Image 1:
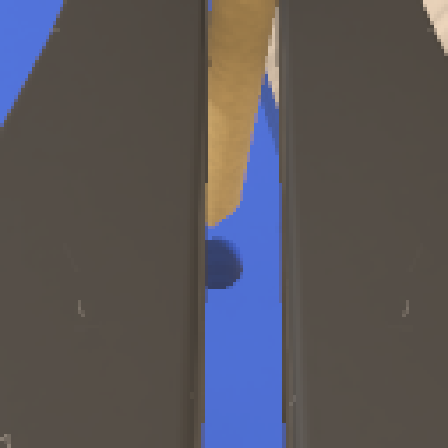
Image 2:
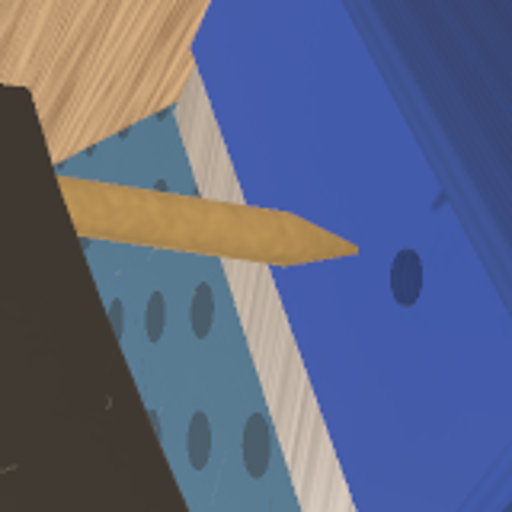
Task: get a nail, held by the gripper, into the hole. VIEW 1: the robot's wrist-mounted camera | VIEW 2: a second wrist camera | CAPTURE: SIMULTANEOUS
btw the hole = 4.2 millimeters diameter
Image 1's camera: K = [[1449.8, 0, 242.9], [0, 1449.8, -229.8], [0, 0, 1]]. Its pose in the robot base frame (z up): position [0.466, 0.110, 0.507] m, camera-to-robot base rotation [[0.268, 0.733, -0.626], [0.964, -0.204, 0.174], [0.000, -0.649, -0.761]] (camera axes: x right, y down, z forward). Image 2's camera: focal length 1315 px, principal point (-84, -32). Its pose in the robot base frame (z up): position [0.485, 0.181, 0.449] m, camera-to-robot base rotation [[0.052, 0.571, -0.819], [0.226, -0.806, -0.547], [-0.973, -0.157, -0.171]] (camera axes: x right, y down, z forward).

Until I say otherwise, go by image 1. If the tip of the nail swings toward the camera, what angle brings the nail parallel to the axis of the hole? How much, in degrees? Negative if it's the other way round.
1.5
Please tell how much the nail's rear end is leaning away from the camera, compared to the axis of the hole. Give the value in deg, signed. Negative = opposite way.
-1.5
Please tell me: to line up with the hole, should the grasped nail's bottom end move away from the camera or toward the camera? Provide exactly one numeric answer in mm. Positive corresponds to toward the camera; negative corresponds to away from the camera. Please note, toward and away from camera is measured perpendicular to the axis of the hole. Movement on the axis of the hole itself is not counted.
1.9
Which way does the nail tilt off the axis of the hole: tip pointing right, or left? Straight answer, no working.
left
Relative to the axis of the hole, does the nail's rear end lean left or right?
right
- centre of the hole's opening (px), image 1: (217, 263)
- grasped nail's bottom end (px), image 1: (211, 223)
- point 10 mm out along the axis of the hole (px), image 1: (215, 210)
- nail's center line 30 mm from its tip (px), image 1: (239, 34)
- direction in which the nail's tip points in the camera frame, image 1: [-0.07, 0.63, 0.77]
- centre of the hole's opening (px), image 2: (406, 277)
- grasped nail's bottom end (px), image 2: (356, 250)
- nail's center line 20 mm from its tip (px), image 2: (101, 210)
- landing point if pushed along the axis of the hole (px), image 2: (397, 255)
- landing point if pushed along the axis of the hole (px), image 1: (212, 240)
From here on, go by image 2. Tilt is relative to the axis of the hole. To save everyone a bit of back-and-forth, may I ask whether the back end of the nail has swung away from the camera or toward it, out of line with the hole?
Toward
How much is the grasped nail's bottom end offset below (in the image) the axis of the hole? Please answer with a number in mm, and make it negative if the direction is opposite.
-1.4
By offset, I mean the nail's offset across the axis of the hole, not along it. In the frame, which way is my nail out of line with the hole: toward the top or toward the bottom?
top
